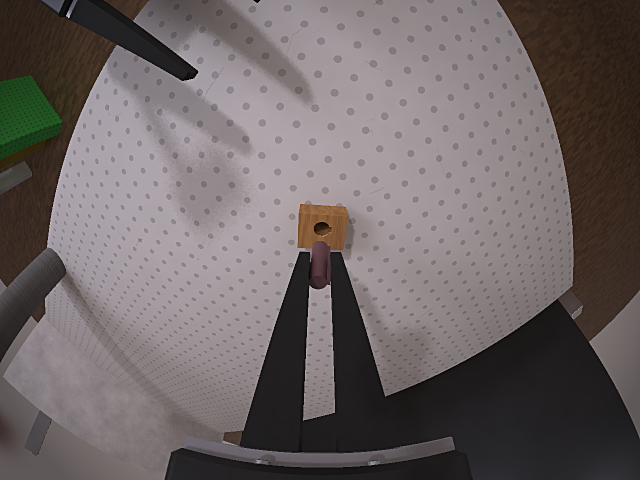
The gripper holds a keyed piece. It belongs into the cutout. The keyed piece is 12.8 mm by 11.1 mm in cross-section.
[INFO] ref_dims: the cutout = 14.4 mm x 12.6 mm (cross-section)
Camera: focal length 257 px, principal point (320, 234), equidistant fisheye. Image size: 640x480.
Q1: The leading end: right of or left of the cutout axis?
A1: left
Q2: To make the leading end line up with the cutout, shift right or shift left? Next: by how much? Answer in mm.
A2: right, 1.3 mm
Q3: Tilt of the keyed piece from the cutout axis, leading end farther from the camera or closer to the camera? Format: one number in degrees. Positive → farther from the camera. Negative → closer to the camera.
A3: -2
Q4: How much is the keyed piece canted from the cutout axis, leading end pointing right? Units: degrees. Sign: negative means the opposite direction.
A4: 2
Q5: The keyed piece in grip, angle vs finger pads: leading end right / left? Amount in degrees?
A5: right, 2°
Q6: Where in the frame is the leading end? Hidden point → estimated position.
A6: (320, 247)
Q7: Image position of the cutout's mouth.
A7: (321, 229)
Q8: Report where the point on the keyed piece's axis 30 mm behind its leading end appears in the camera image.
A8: (318, 275)
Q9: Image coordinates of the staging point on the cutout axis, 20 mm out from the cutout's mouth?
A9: (321, 242)
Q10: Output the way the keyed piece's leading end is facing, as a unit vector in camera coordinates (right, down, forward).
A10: [0.03, -0.53, 0.85]
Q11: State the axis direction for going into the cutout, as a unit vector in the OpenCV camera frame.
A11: [0.00, -0.51, 0.86]
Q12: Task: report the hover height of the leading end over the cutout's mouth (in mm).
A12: 25.6 mm
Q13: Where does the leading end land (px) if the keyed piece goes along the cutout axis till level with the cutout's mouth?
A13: (320, 229)
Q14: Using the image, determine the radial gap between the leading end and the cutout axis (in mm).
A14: 1.3 mm
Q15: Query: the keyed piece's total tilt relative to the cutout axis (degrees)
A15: 2°
